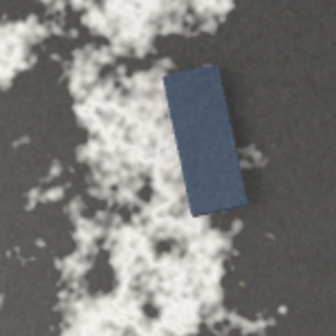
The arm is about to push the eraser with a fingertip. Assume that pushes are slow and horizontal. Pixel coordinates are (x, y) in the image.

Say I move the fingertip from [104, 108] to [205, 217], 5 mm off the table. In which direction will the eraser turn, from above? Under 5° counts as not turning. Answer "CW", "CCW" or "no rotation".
CCW
